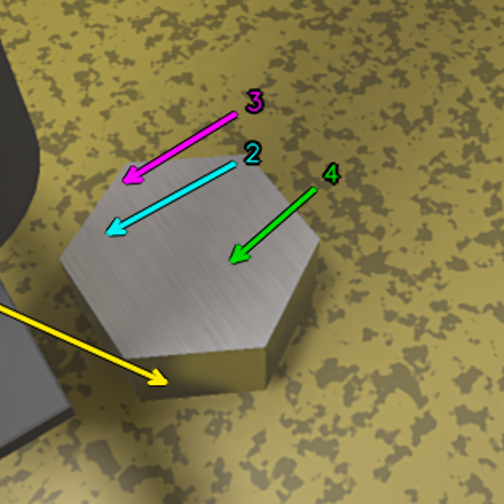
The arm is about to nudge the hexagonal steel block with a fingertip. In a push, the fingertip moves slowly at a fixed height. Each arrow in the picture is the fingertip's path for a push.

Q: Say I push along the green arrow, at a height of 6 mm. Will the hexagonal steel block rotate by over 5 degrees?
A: No.
